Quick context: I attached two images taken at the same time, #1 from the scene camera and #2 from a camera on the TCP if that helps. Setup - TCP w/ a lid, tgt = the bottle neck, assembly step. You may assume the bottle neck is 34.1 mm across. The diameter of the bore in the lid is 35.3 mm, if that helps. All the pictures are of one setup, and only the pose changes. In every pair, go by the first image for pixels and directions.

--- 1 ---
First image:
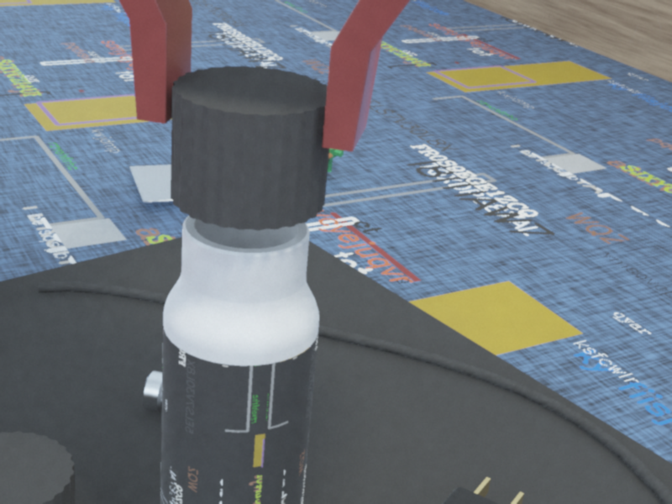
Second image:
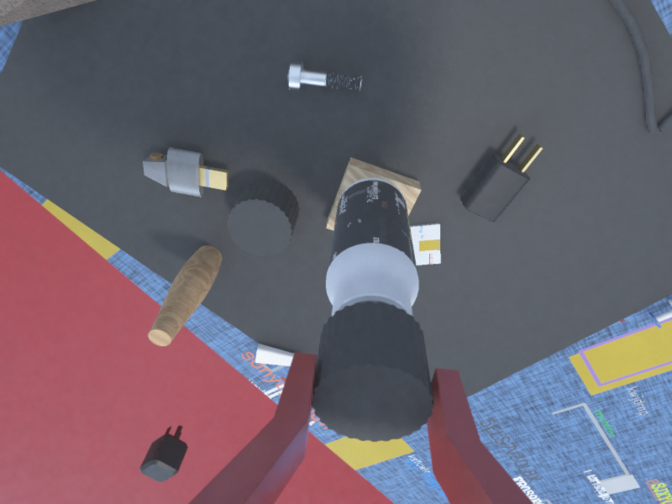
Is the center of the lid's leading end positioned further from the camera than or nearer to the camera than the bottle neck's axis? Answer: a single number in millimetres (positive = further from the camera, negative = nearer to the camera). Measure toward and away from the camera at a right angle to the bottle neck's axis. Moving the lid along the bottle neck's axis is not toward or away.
0

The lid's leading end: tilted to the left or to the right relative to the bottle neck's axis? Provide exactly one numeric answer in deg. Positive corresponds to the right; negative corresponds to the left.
0.0
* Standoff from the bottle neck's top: 8 mm

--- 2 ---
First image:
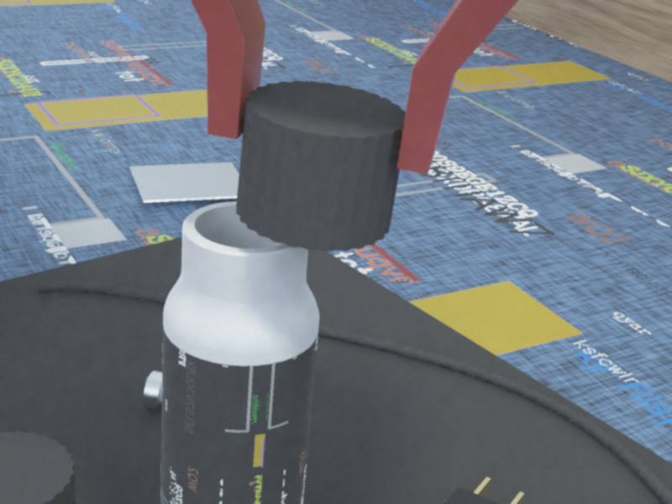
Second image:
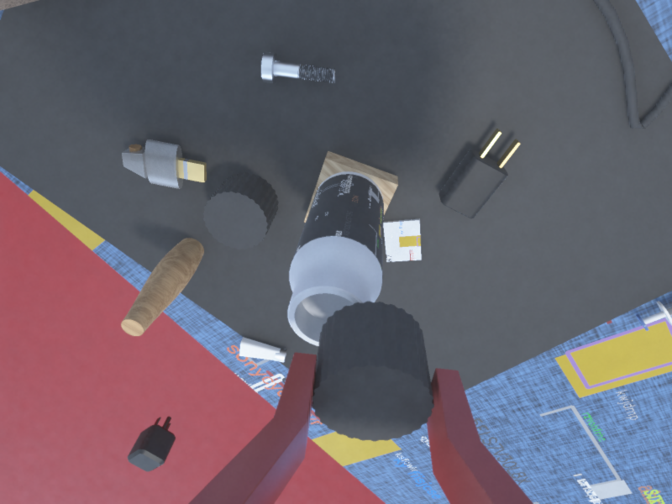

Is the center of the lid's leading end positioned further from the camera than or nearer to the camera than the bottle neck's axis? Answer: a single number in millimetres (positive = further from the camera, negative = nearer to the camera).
-5

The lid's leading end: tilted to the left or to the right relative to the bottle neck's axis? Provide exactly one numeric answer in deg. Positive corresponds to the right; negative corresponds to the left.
-2.5
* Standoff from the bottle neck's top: 7 mm

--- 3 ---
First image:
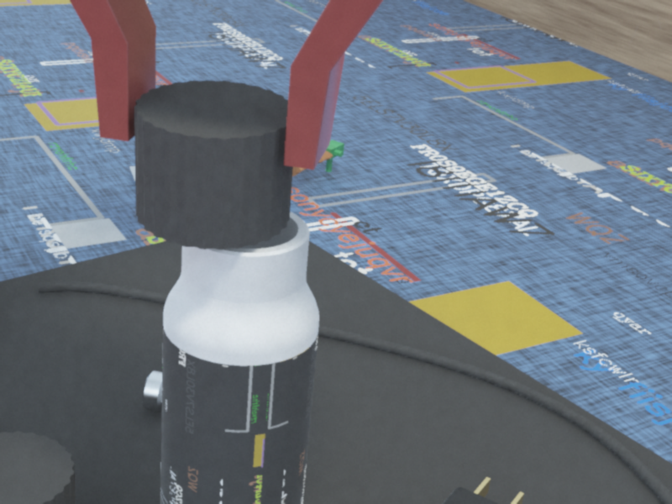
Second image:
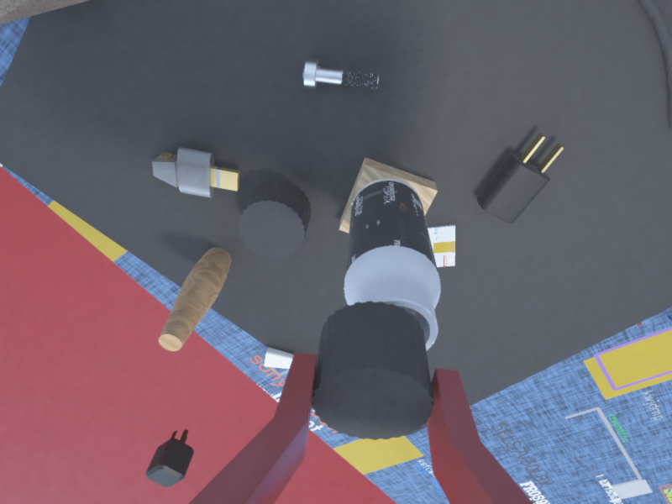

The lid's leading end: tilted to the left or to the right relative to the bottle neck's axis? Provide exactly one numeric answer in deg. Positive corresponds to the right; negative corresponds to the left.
+0.5
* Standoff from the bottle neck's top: 3 mm

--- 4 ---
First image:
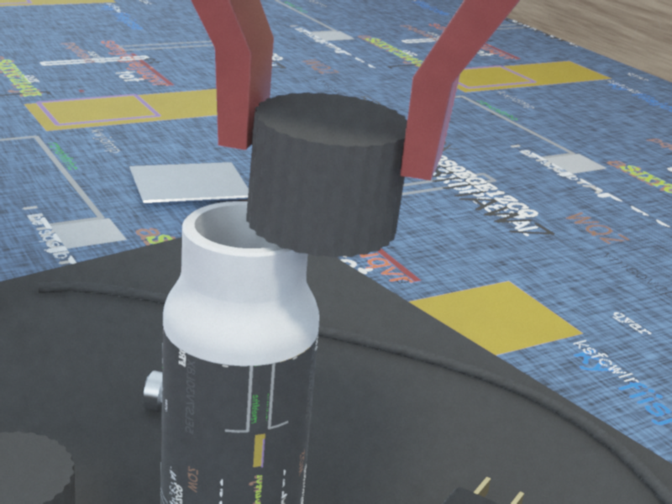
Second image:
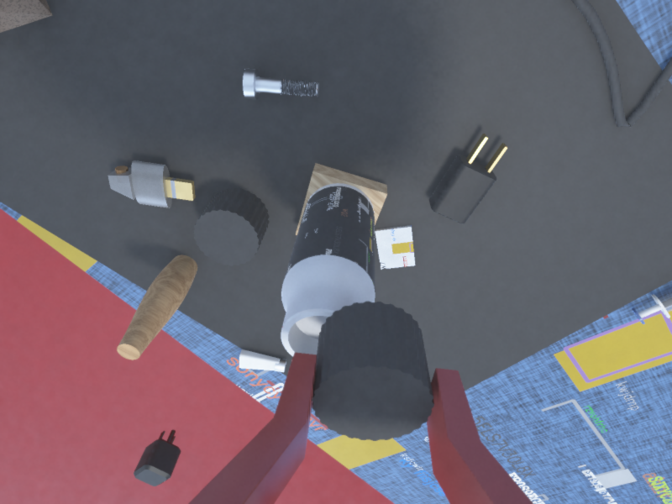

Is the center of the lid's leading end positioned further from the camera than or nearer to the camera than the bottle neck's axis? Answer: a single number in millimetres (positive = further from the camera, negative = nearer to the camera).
+1

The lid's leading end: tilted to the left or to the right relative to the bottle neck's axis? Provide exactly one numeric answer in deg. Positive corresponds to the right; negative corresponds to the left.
-1.6
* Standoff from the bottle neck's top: 2 mm

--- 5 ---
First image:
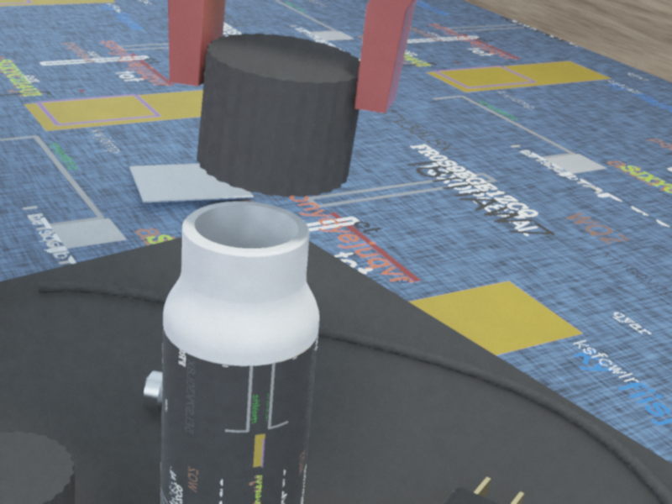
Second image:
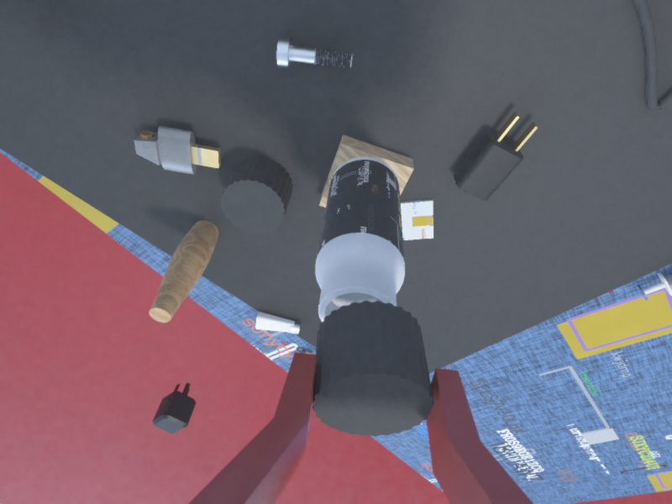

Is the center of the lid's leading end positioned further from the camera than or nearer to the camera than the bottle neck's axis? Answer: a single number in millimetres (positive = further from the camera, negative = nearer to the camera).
+5

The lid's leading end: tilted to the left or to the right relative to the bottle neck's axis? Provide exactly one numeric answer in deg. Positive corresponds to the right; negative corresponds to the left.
-3.6
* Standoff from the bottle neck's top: 16 mm

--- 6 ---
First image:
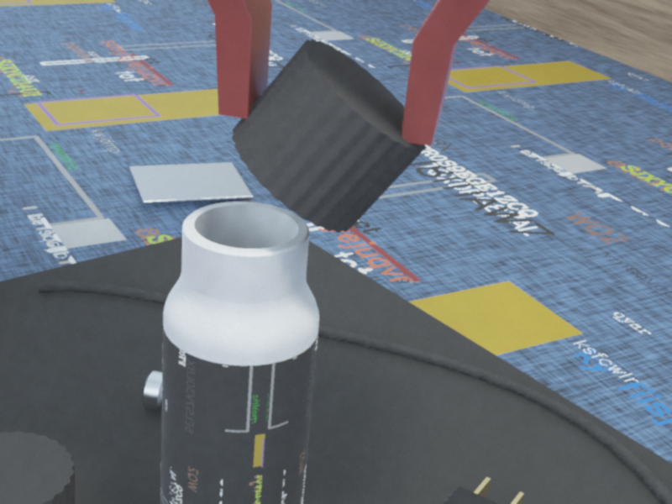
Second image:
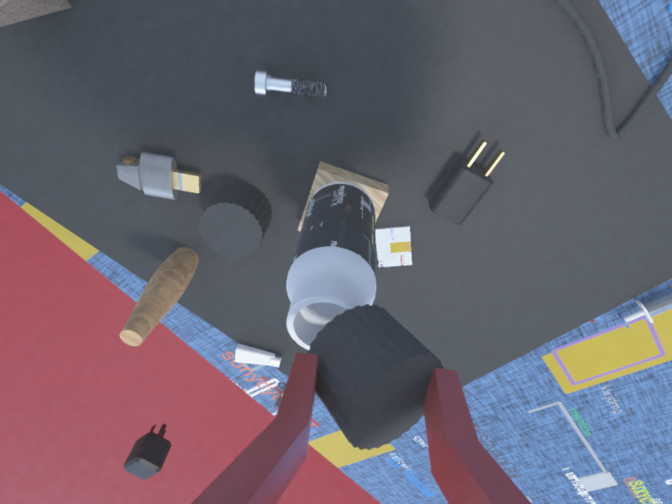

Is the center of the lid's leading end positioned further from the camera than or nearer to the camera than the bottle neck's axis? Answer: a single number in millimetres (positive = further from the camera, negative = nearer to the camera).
+2

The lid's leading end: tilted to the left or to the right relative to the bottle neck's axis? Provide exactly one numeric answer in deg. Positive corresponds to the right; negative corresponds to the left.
-34.5
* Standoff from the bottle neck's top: 14 mm
